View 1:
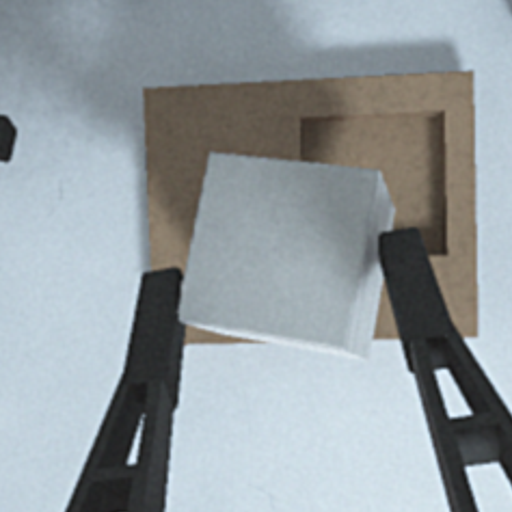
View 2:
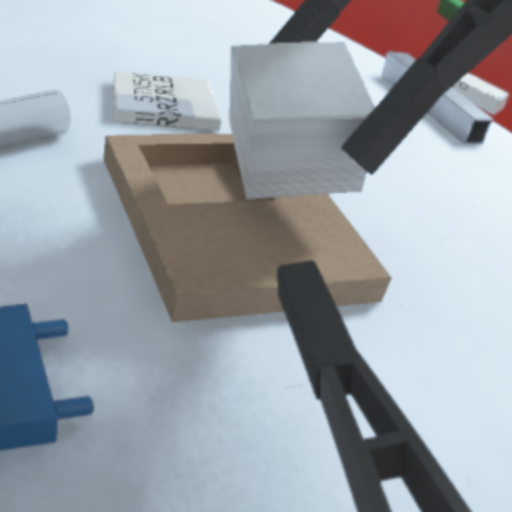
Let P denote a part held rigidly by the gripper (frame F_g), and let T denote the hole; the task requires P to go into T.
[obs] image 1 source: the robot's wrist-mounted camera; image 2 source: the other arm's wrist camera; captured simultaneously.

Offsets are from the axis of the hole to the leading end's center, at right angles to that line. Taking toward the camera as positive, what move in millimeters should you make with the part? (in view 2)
-5.0 mm

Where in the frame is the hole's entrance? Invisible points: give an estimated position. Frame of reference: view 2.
[204, 170]

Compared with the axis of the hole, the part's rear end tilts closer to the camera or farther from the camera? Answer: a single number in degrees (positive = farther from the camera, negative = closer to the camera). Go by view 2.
-16

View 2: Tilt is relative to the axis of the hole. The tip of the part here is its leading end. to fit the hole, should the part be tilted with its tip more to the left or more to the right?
left

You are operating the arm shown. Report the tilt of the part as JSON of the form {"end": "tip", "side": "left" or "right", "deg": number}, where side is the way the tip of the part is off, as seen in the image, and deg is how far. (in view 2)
{"end": "tip", "side": "right", "deg": 7}

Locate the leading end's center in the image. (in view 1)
[308, 273]

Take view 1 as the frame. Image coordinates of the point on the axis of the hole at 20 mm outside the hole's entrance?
[379, 180]

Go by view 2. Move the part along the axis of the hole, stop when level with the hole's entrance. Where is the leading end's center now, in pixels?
[281, 197]

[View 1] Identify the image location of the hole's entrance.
[373, 186]

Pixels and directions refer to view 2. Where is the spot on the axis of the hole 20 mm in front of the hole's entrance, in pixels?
[215, 118]

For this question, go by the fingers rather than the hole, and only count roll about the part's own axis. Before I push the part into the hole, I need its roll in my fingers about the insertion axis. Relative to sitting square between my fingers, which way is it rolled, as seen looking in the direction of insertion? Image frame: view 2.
Clockwise

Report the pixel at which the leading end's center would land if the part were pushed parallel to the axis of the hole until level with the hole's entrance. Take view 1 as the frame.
[309, 269]

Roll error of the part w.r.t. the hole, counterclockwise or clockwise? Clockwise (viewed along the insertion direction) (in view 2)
clockwise

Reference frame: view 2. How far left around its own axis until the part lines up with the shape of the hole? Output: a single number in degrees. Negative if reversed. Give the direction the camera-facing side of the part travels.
-11

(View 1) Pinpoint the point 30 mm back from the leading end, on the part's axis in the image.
[276, 247]

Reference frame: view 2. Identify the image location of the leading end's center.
[293, 155]

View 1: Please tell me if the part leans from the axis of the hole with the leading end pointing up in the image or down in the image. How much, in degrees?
down, 13°

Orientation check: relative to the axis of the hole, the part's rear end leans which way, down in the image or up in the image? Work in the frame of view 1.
up
